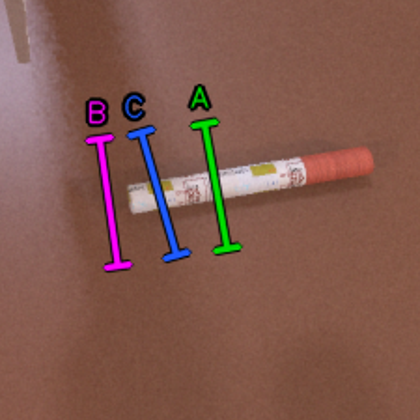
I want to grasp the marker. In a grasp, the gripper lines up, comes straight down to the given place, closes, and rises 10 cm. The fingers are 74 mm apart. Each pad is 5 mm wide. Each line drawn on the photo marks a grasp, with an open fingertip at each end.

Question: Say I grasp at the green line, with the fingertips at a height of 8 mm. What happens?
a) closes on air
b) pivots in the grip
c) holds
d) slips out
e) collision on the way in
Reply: c
